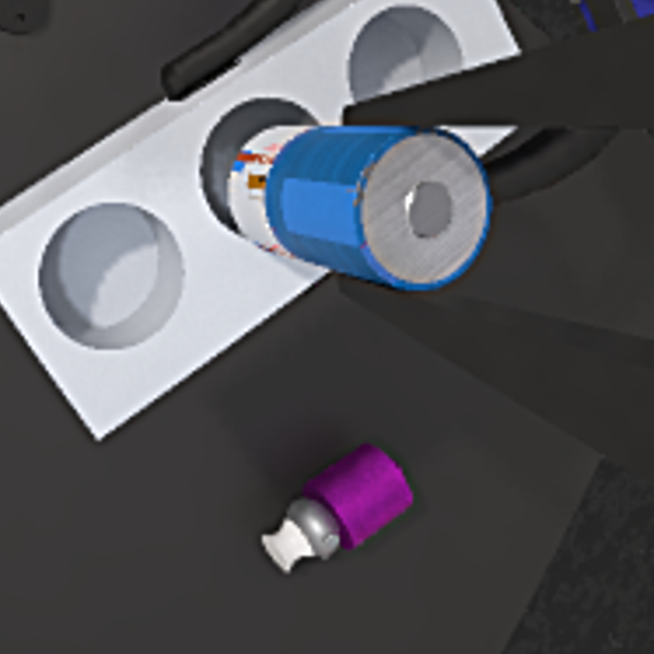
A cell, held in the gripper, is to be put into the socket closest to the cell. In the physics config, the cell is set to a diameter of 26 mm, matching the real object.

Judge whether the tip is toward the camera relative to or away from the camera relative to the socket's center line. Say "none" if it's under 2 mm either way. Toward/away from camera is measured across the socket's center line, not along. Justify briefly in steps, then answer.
Tip at (287, 189), socket at (268, 169)
Gap along the axis ≈ 0.7 mm
Pushed straight in, it lands at (286, 189)
Its miss has a component of 21.8 px away from the camera
Scale that way ≈ 4.58 px/mm
Offset = 21.8 / 4.58 = 4.8 mm
=> away
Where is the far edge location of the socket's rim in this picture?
(331, 183)
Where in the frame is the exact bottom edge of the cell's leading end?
(275, 253)
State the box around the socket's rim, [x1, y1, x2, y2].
[200, 97, 332, 240]
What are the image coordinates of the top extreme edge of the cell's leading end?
(300, 126)
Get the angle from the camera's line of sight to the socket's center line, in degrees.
23°
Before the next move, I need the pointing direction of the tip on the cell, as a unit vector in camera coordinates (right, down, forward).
[-0.45, -0.01, 0.89]
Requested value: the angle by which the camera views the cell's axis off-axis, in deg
26°
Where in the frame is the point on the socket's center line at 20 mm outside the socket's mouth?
(310, 177)
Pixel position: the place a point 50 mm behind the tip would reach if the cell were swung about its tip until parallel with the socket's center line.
(416, 219)
